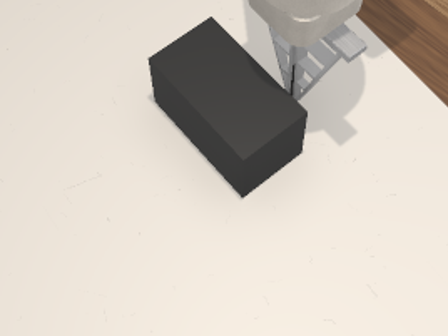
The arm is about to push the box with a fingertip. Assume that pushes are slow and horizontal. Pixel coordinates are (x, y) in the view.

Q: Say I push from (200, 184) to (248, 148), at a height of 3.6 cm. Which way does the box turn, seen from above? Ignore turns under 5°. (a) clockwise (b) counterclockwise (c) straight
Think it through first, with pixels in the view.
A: In the view, it goes mostly right.
The center of mass is at (226, 106). Projected to the push's height, it's at (226, 99).
The push's line passes below the center of mass.
Pushing right, below the center of mass, turns it counterclockwise.
Answer: b
